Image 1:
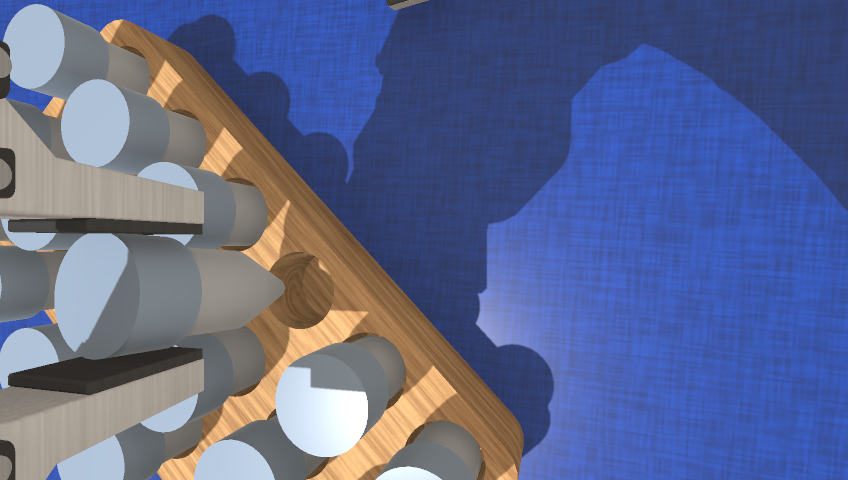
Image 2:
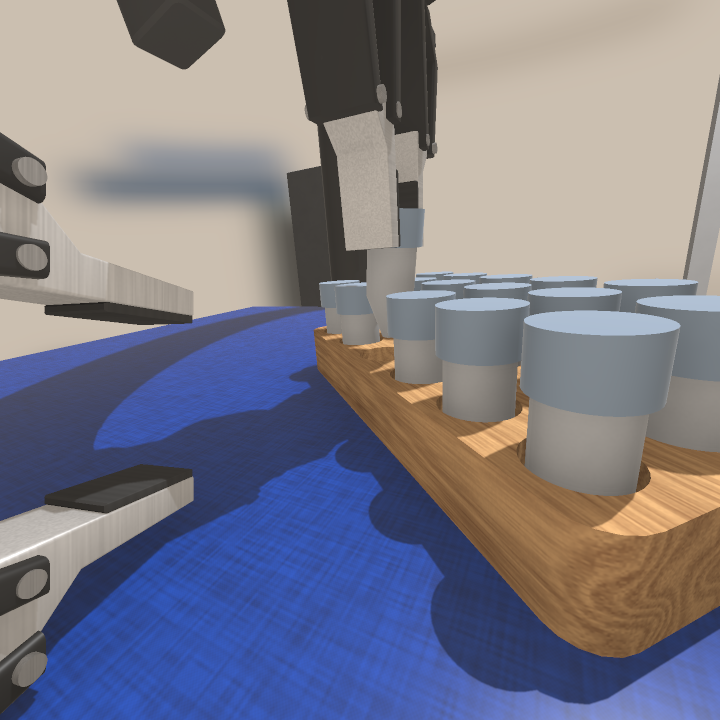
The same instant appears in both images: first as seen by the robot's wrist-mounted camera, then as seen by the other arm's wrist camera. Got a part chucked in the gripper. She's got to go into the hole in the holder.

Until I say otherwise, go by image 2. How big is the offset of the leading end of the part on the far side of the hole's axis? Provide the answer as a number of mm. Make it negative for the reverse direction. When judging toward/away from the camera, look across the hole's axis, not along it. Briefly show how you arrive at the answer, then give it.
Image 2: tip at (388, 336), hole at (386, 353)
Image 1: tip at (277, 288), hole at (298, 290)
Let g be the gap along the axis, d the offset away from image 2's camera, and s the offset to the right in image 2
s ≈ 1.3 mm
In image 2 it looks 8.1 mm out along the axis: 0.96 g + 0.27 d = 8.1
In image 1 it looks -1.9 mm across the axis (down is positive): 0.99 d + 0.17 s = -1.9
Solving: g = 9.0 mm, d = -2.1 mm
Final answer: -2.1

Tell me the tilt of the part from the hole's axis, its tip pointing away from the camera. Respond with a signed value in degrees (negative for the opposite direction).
6

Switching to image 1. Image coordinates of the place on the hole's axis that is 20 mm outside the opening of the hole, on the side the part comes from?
(261, 297)

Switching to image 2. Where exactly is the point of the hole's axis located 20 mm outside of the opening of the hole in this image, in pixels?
(384, 312)

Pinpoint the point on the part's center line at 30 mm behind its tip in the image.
(390, 270)

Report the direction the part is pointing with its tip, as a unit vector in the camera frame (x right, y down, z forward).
[-0.01, 0.93, 0.38]

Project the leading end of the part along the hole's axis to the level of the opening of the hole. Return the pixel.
(388, 354)

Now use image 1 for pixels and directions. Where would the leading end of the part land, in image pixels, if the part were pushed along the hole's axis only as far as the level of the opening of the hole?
(293, 285)
